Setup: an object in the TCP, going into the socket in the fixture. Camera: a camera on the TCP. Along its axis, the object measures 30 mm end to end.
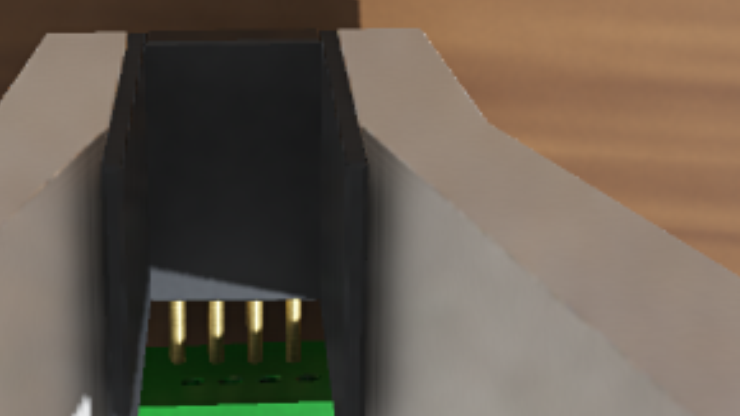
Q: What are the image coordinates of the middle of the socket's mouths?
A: (250, 379)
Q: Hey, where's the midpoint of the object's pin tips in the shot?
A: (235, 360)
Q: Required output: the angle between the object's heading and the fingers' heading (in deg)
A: 90°
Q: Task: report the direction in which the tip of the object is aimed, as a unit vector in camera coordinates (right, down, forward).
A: [0.02, 0.94, 0.33]
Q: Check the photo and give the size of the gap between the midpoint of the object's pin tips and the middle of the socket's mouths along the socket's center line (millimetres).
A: 0.8 mm
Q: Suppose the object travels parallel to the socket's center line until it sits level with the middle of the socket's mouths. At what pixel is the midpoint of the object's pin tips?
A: (236, 368)
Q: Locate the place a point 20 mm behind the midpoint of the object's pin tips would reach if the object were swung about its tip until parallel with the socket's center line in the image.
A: (212, 145)
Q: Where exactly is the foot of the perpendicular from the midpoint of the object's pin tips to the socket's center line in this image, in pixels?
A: (249, 371)
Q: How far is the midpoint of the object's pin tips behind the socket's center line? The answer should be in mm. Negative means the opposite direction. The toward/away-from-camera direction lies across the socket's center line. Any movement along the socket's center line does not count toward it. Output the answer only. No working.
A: 4.0
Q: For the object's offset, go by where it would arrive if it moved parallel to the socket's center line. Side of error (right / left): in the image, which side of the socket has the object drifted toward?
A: Left
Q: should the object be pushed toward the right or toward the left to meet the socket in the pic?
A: toward the right
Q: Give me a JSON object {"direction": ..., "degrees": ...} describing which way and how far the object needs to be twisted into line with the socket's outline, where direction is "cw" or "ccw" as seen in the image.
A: {"direction": "cw", "degrees": 11}
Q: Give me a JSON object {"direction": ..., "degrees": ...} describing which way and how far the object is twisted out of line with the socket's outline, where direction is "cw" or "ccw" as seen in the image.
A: {"direction": "ccw", "degrees": 11}
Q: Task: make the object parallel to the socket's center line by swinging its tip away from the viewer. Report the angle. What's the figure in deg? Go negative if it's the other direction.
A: -7
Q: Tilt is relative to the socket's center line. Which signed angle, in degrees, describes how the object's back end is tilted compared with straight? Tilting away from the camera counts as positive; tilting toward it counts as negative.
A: -7°
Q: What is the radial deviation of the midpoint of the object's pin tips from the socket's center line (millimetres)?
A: 4.1 mm
